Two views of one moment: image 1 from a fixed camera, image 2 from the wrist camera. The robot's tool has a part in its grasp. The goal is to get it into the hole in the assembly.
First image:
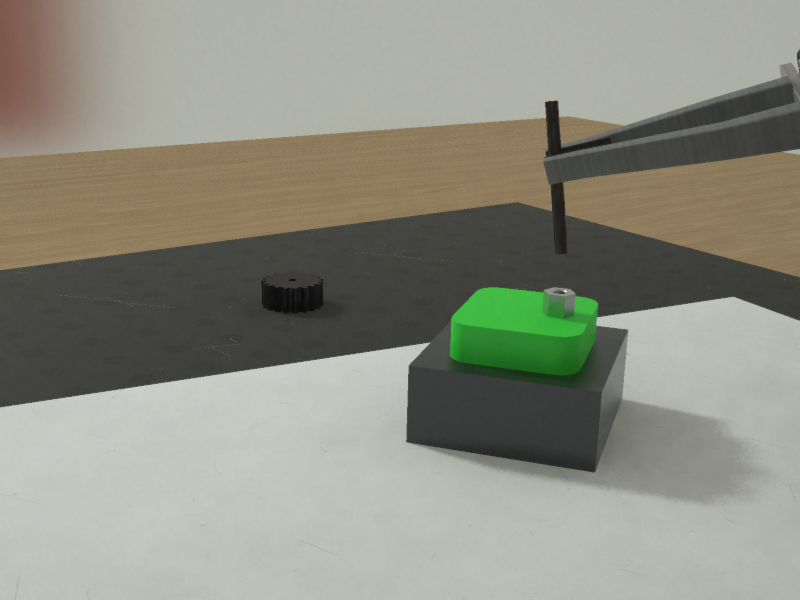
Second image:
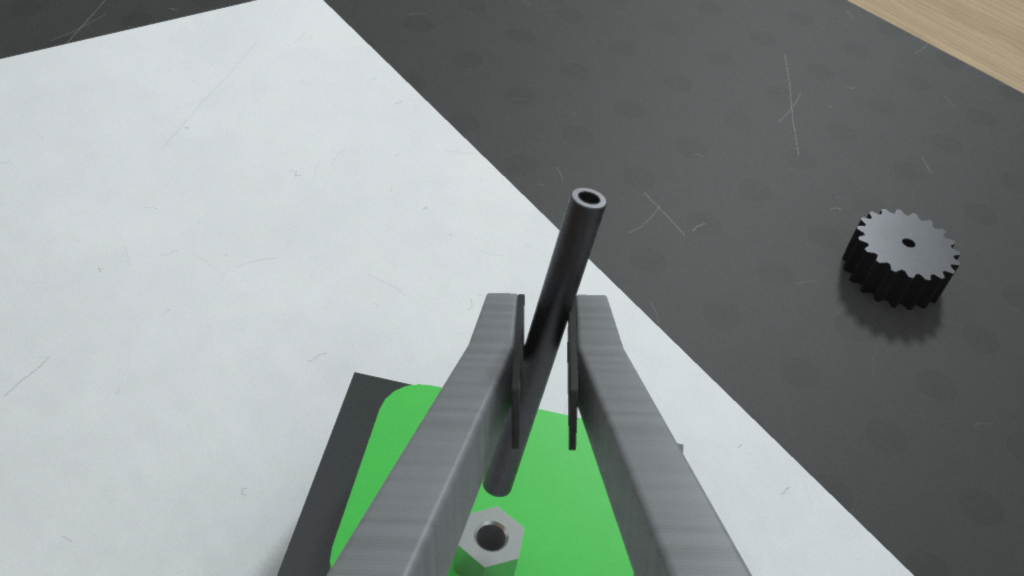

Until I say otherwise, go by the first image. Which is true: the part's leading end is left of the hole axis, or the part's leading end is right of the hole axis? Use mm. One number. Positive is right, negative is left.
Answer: -0.3
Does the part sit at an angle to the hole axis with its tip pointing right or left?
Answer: Right
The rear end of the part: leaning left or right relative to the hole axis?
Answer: Left
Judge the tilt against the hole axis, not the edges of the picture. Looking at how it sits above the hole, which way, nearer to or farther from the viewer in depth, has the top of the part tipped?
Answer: Away from the viewer
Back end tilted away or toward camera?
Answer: away
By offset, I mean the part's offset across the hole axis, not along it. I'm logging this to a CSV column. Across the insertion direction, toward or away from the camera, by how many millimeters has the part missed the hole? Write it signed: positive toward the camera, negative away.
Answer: 1.0
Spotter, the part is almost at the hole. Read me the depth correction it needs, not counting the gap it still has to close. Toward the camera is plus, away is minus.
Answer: -1.0 mm
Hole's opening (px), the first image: (559, 291)
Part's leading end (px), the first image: (561, 253)
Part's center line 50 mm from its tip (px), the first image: (554, 148)
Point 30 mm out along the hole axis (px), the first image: (563, 231)
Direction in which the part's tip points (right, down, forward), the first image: [0.09, 0.98, 0.17]
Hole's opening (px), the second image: (491, 536)
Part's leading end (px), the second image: (497, 485)
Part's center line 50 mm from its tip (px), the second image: (556, 300)
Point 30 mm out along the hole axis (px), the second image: (508, 457)
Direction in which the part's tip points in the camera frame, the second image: [-0.22, 0.77, 0.60]
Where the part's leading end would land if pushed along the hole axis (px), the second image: (487, 534)
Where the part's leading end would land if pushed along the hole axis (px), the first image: (558, 292)
